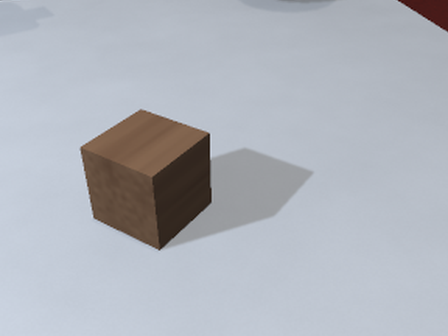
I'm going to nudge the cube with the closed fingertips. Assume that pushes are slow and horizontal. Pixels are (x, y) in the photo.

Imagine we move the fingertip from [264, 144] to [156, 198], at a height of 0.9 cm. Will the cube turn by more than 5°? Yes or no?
Yes
